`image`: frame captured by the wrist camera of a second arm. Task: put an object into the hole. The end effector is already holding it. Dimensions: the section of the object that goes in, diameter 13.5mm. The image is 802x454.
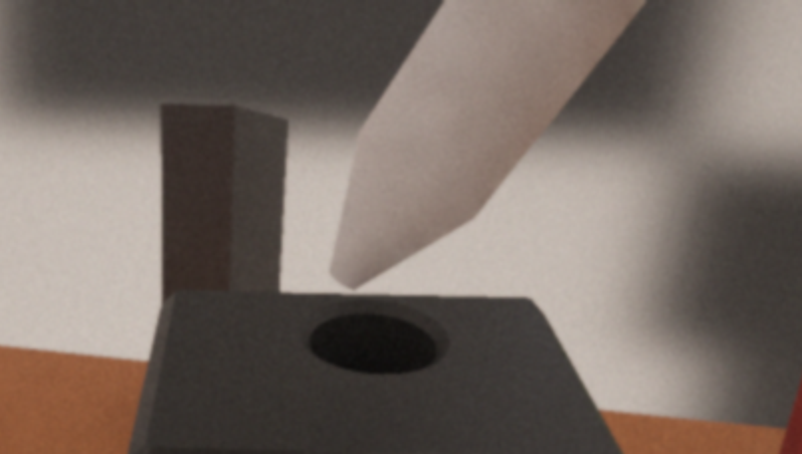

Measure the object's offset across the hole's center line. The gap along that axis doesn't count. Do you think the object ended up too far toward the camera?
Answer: Yes
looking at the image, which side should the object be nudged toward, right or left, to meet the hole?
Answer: right
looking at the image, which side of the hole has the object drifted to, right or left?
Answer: left
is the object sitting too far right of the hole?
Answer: no
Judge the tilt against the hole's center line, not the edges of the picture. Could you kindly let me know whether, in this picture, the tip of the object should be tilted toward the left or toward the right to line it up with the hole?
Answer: The tip should be tilted toward the right.
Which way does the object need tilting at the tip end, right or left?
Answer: Right
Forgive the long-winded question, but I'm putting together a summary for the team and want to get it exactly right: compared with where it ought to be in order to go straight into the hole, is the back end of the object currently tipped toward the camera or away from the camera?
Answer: Away
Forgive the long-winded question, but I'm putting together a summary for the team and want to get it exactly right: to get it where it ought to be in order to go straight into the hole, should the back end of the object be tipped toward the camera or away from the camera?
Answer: Toward
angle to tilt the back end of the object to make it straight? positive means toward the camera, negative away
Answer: +7.3°
